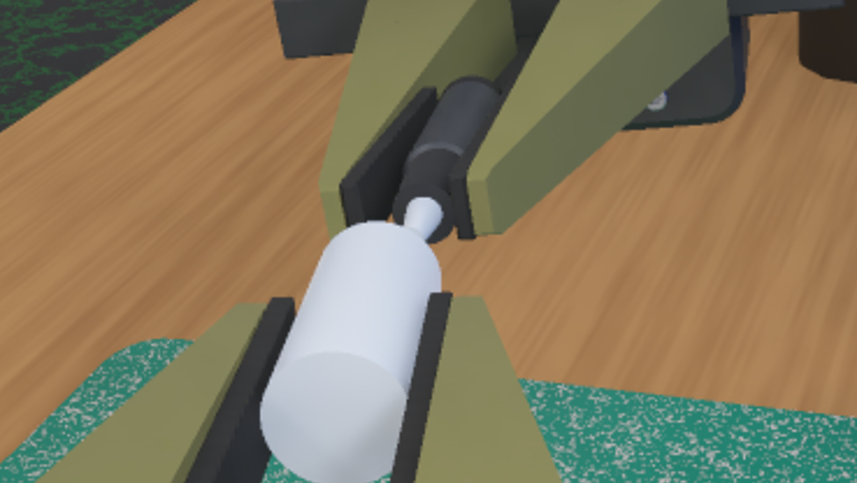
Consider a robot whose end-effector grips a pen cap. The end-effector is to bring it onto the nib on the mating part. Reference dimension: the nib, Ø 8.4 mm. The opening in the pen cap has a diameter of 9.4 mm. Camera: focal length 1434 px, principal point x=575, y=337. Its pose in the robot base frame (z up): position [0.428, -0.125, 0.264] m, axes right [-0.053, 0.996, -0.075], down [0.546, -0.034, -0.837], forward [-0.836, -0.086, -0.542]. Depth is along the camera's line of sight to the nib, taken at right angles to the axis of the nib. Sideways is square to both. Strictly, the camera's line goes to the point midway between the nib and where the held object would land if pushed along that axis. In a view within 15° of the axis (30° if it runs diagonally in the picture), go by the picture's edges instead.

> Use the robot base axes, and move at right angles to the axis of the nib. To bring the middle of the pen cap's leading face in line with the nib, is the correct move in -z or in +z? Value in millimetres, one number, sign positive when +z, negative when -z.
-0.2
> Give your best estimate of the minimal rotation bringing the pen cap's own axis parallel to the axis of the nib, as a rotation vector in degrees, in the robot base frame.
[1, 0, -4]
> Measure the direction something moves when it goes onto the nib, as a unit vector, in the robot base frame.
[-0.99, 0.00, -0.15]
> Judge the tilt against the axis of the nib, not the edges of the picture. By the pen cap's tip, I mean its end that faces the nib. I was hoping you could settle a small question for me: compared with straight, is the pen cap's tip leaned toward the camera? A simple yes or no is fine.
No
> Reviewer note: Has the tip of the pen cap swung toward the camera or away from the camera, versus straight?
The tip has swung 2° away from the camera.
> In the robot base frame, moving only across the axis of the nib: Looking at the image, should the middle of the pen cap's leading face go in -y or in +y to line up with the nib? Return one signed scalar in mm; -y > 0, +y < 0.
-1.3
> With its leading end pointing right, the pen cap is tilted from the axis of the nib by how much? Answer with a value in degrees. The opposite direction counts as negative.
-4
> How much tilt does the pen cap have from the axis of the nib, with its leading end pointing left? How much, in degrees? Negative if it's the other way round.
4
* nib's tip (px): x=412, y=238
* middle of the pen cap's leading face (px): x=380, y=278
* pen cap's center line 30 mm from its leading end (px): x=339, y=413
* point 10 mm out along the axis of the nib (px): x=396, y=272
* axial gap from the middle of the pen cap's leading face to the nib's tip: 12.1 mm
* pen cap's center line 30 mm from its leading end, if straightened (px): x=312, y=414
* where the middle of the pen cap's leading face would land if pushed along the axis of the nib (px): x=400, y=237
